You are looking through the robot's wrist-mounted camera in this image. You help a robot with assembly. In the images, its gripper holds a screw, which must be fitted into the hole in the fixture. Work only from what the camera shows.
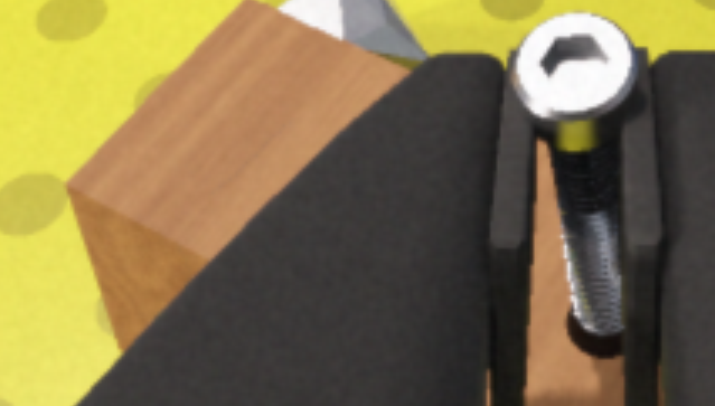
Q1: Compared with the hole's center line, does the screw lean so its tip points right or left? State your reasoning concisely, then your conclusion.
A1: Tip at [607, 305]
30 mm back along its center line: [585, 144]
If it were straight, that would be at [613, 106]
The difference has a component of 26.7 px left
At about 12.61 px/mm, that's 26.7 / 12.61 = 2.1 mm
Its rear end leans asin(2.1 / 30) = 4° that way, so its tip points right
So: Right

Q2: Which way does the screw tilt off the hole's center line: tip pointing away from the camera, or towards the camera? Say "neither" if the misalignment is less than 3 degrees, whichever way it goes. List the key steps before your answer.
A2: If it were straight, the screw would be seen about 30° from end-on
It's seen about 24° from end-on
Its rear end leans 30 - 24 = 6° towards the camera, so its tip points away from the camera
So: Away
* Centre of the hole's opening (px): [606, 321]
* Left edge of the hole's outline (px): [566, 321]
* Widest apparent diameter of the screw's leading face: 64 px
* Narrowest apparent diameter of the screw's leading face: 59 px
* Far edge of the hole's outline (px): [607, 284]
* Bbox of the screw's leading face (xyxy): [575, 275, 638, 335]
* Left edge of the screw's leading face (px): [575, 306]
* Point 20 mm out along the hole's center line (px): [610, 196]
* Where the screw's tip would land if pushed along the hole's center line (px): [606, 313]
